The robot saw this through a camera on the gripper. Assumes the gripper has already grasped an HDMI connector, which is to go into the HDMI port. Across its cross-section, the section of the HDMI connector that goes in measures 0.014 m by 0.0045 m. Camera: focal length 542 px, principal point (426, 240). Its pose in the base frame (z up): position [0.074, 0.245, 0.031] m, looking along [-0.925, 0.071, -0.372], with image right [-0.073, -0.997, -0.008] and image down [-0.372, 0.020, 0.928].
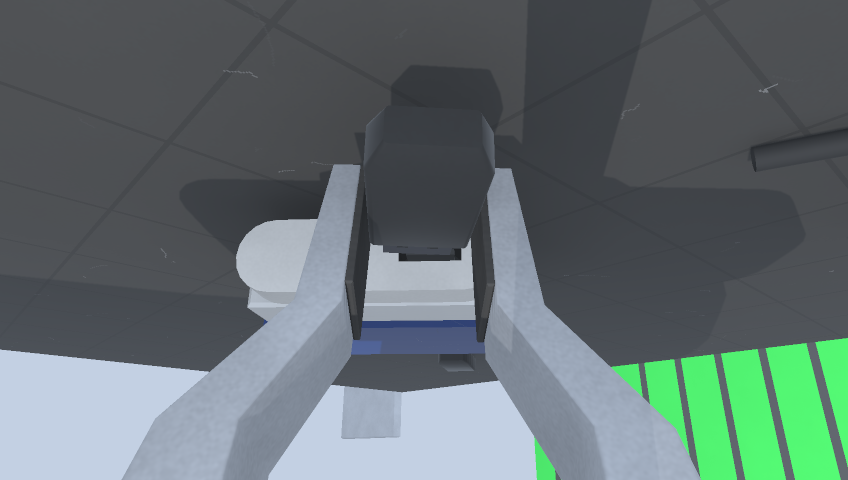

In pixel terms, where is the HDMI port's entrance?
(429, 250)

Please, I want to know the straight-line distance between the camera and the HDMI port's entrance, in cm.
12.6 cm

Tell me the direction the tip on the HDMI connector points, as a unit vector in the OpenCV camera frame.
[-0.07, 0.37, 0.93]

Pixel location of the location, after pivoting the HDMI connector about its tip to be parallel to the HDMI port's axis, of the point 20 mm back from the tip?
(406, 203)

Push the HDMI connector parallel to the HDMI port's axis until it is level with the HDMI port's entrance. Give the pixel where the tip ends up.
(420, 261)

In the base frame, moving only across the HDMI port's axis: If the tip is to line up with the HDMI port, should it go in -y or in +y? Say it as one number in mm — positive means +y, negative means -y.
-2.0

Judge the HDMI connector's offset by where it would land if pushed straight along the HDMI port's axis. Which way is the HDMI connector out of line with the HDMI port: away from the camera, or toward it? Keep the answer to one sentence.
It is out of line toward the camera.

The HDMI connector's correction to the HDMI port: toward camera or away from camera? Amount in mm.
Away from camera, 2.1 mm.

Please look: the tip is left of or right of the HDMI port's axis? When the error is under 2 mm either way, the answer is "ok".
Left

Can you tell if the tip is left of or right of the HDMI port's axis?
Left

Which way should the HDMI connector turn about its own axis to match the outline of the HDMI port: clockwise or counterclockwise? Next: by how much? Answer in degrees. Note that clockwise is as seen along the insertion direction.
Counterclockwise, 1°

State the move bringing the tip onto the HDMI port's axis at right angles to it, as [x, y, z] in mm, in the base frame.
[0.0, -2.0, -2.6]

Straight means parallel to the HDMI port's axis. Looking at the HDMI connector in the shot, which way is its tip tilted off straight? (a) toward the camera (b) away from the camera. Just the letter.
b

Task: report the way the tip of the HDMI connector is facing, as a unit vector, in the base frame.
[-0.99, 0.14, 0.00]

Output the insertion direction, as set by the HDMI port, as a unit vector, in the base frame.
[-1.00, 0.00, 0.00]
